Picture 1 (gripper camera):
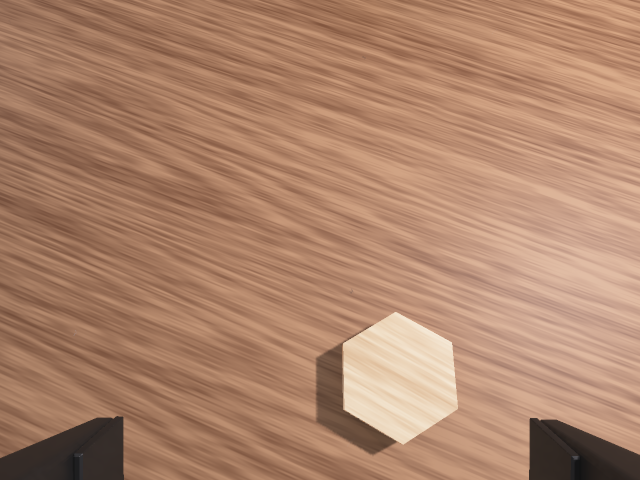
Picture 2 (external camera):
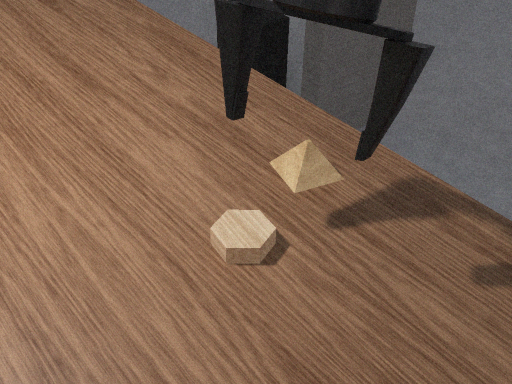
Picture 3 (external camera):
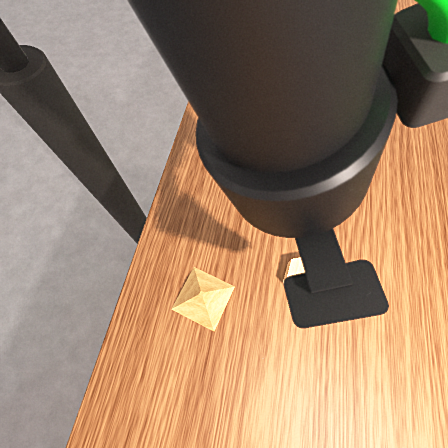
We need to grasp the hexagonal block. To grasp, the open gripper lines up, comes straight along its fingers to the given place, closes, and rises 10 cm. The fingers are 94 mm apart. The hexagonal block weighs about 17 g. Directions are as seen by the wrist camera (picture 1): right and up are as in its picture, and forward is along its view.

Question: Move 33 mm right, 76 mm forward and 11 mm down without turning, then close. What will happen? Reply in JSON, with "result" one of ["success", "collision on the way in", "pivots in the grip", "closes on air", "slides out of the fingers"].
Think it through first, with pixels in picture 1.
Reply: Open fingertips: (286, 396) and (530, 397)
Their height above the table: 21 mm
Way in: clear.
Between the pads: nothing. They close 2 mm short of it.
Answer: {"result": "closes on air"}
